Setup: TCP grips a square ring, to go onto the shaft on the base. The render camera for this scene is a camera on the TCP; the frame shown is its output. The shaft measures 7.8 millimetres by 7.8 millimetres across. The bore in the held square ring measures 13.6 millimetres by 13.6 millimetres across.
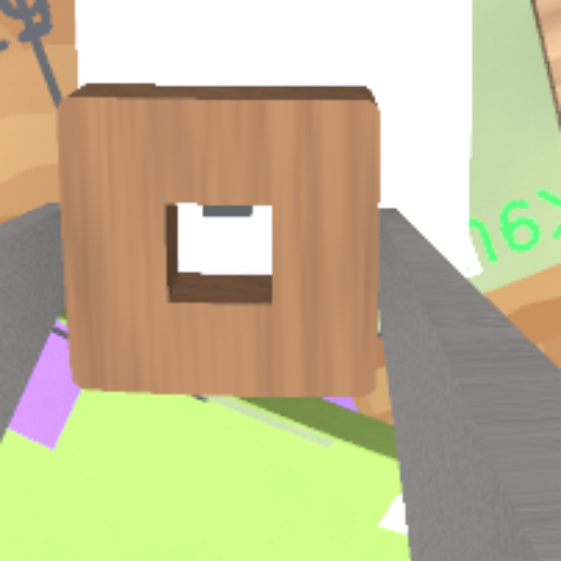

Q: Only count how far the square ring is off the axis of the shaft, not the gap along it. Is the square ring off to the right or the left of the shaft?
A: It's off to the right.
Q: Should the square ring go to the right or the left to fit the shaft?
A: It should go to the left.
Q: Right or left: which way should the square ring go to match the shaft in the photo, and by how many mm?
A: Left, 1 mm
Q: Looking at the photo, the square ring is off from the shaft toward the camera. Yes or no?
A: Yes
